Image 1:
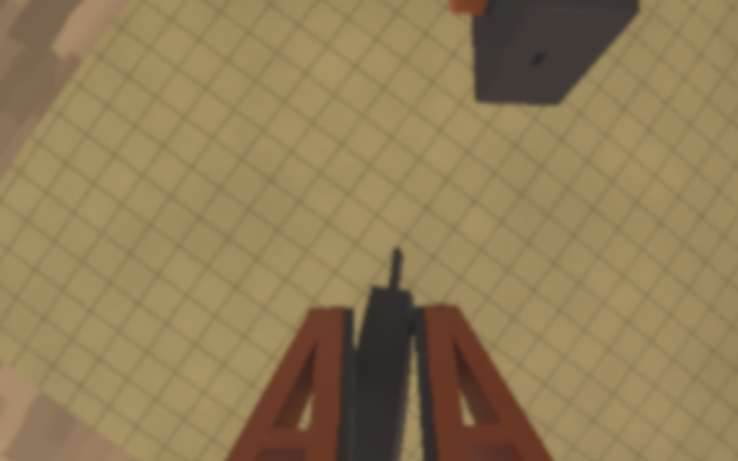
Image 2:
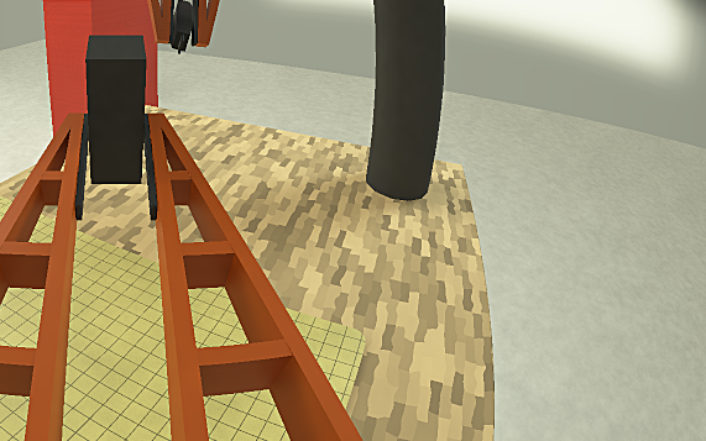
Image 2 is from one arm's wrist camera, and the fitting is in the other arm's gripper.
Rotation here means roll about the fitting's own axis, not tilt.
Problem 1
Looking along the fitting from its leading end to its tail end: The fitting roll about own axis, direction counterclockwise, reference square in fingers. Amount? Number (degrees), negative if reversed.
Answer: -7
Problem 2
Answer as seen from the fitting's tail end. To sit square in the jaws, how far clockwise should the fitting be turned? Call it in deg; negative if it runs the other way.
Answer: 7
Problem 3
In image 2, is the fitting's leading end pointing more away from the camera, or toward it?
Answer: toward
